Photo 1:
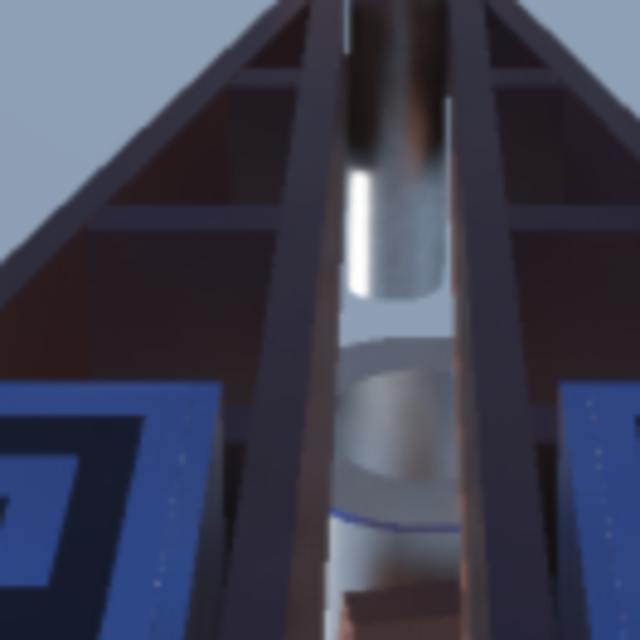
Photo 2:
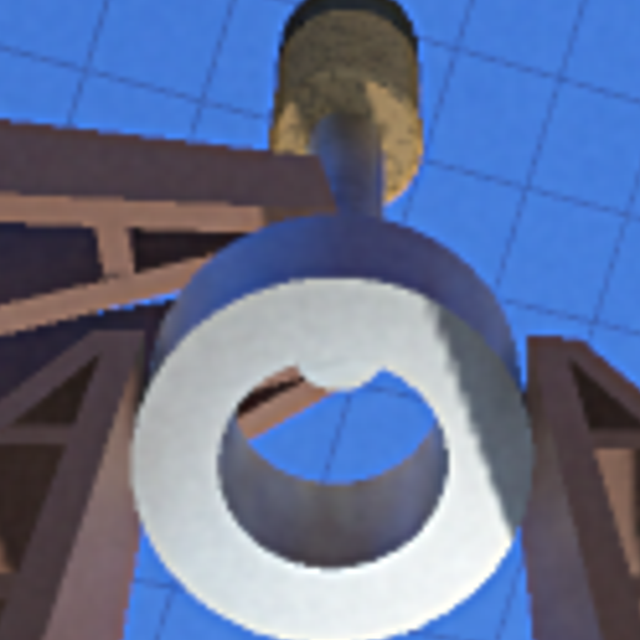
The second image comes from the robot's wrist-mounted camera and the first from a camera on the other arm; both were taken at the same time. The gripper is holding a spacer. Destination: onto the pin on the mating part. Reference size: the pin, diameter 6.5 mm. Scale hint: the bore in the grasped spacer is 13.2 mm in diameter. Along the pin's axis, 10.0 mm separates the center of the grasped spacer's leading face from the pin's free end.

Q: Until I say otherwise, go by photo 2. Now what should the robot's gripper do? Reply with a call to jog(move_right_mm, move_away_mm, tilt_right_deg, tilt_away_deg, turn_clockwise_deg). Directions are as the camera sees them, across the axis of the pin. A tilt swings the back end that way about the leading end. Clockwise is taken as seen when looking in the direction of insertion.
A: jog(0.1, 2.1, 0, 0, 0)
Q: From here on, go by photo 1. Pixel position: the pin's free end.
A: x=395, y=277
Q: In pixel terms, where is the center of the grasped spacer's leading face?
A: x=425, y=422
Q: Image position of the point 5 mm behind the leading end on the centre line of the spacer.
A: x=424, y=494
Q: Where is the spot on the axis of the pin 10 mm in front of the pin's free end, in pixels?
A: x=393, y=423
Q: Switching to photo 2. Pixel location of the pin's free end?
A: x=339, y=346
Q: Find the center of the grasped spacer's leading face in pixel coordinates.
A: x=336, y=385
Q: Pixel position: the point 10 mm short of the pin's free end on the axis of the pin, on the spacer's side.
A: x=336, y=417
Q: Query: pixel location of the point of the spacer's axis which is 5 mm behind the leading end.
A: x=334, y=424
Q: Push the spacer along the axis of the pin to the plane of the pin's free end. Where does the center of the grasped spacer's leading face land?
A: x=338, y=316
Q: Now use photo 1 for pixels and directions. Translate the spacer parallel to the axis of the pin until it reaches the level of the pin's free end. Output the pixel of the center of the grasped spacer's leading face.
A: x=427, y=275
